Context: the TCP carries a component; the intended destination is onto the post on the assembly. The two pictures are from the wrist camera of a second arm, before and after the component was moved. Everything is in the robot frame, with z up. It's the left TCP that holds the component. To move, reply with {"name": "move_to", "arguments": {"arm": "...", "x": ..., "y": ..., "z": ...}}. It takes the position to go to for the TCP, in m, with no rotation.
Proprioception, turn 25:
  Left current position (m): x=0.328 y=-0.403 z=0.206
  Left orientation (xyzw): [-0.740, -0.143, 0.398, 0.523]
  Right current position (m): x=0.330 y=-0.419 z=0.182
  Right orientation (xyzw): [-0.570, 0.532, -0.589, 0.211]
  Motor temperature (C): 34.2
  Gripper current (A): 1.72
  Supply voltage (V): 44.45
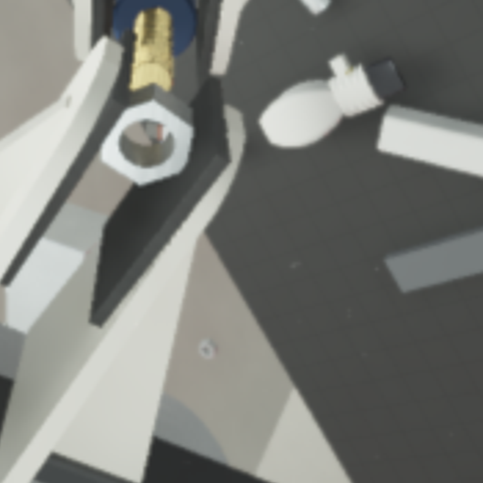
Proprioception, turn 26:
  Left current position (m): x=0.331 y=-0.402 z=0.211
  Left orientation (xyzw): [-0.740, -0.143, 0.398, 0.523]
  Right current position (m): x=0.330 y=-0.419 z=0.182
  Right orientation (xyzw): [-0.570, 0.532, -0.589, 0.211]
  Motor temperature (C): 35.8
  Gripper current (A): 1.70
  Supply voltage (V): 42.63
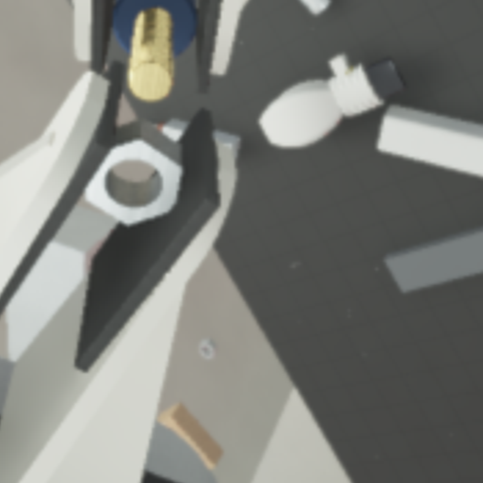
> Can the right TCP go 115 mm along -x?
{"name": "move_to", "arguments": {"arm": "right", "x": 0.215, "y": -0.419, "z": 0.182}}
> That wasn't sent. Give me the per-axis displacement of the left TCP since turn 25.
x=0.003 y=0.001 z=0.005
